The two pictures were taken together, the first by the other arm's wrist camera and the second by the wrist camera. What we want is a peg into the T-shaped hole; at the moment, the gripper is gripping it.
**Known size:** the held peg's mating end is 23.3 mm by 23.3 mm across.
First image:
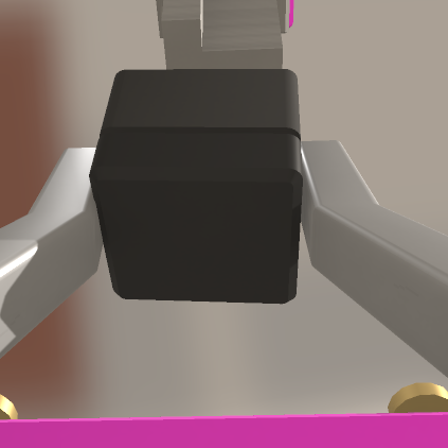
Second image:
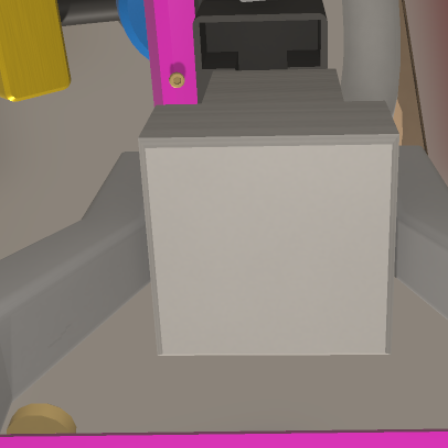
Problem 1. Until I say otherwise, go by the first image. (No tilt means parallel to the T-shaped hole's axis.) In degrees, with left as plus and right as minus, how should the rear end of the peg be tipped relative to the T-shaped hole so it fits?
-3°

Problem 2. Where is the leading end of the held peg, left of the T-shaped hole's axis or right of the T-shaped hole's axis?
right

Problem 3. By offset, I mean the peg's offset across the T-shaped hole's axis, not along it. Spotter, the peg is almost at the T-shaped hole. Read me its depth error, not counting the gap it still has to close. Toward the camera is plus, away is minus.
-3 mm
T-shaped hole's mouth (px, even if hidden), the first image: [208, 139]
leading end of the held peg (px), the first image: [224, 67]
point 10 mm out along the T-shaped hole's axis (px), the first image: [211, 103]
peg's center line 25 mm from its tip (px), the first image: [222, 2]
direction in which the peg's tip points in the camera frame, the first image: [-0.03, 0.67, -0.74]
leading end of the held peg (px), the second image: [275, 127]
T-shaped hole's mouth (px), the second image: [261, 78]
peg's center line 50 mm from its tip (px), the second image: [270, 250]
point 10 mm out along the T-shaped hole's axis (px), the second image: [260, 93]
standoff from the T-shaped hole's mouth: 25 mm
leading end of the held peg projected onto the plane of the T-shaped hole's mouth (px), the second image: [275, 84]
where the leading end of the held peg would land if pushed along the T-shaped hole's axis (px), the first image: [217, 152]
